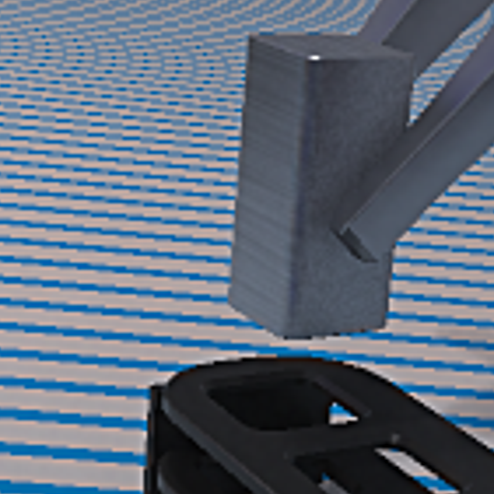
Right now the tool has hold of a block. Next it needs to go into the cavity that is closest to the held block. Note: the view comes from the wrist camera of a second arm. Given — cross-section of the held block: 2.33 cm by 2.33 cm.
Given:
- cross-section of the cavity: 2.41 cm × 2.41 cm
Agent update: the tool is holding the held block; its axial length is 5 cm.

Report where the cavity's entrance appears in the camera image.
[284, 399]
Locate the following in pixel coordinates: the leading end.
[306, 315]
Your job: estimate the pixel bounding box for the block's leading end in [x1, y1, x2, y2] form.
[220, 290, 393, 343]
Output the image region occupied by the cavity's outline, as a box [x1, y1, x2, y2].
[199, 370, 371, 431]
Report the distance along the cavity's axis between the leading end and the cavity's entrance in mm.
18.4 mm
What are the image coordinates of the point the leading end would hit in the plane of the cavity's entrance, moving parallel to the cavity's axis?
[297, 406]
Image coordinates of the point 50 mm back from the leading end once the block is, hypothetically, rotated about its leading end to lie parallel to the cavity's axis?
[331, 46]
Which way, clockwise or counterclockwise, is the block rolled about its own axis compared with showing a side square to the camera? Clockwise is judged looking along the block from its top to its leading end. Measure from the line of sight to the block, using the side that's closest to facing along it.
Counterclockwise
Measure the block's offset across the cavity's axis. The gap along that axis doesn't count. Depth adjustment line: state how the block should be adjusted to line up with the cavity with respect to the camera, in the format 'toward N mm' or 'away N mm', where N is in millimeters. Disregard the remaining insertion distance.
away 3.3 mm
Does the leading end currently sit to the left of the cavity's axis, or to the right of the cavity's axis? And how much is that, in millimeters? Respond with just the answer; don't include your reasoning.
Right, 2.6 mm
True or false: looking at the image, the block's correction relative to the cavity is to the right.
False
